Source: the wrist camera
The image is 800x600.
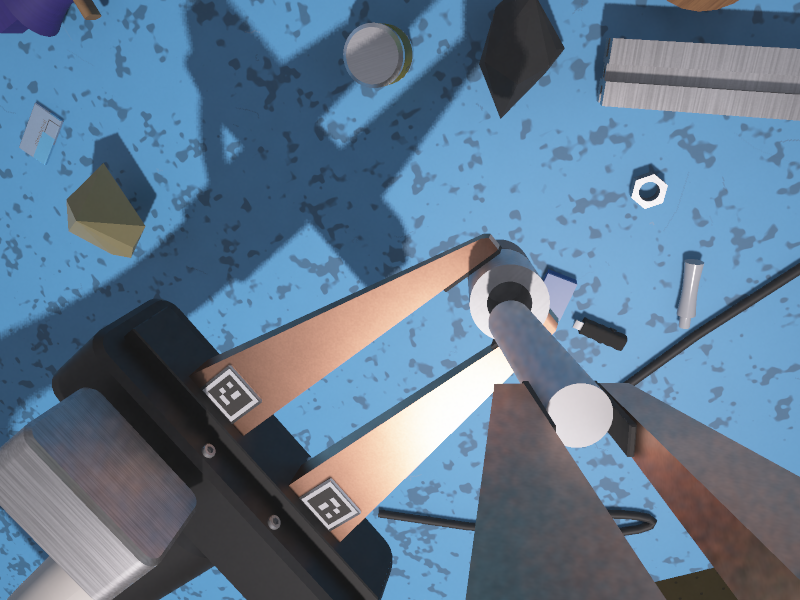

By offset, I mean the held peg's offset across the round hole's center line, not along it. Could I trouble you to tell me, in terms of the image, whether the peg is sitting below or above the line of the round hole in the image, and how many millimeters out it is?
Below, 3 mm

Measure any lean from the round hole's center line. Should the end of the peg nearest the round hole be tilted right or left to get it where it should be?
right

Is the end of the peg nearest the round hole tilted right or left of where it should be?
left
